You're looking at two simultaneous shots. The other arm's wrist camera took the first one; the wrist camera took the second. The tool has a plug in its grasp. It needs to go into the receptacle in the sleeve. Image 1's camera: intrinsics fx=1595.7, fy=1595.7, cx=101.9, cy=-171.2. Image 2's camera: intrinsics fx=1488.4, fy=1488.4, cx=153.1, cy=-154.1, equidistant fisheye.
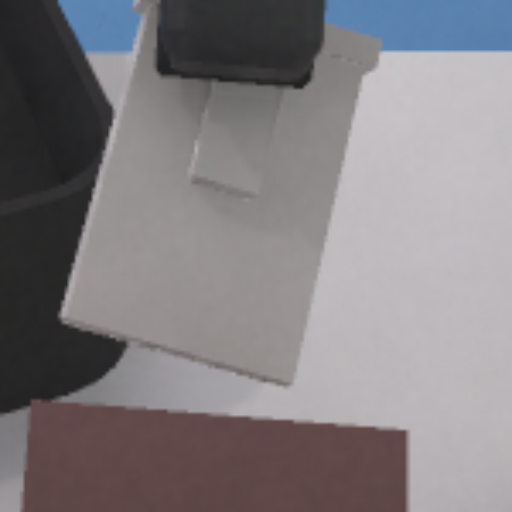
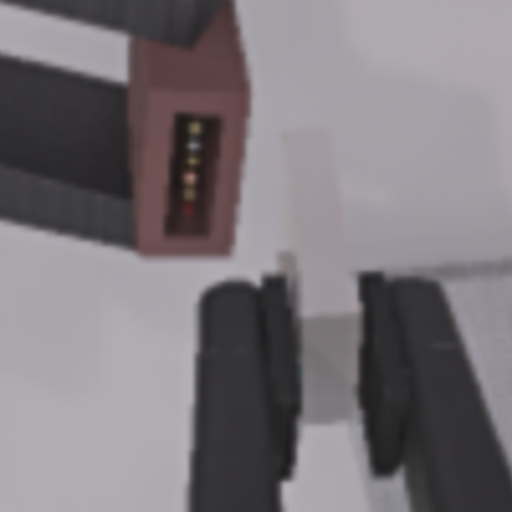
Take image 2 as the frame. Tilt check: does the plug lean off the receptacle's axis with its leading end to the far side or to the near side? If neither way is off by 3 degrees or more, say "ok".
Near side
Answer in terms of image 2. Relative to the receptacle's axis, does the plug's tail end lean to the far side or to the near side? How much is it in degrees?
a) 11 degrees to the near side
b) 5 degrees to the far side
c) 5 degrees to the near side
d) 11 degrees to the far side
d
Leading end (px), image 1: [172, 354]
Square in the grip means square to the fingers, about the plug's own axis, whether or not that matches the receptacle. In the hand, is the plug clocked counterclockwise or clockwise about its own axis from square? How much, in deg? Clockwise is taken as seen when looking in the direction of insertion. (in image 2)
Counterclockwise, 5 degrees
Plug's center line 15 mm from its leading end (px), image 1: [229, 128]
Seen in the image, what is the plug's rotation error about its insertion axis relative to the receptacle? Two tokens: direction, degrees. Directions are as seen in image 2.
anticlockwise 8
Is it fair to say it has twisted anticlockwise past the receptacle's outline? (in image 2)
Yes
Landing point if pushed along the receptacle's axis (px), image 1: [169, 410]
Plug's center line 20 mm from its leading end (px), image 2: [326, 342]
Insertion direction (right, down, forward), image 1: [-0.08, 0.94, -0.34]
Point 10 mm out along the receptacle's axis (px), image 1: [223, 235]
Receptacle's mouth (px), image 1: [214, 414]
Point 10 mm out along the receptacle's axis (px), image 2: [199, 239]
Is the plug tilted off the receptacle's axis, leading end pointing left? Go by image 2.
No
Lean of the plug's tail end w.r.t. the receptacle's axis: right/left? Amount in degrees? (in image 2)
Left, 3 degrees
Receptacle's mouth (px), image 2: [192, 178]
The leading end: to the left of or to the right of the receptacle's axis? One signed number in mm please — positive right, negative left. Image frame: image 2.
11
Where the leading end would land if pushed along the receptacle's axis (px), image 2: [302, 161]
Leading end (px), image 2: [306, 180]
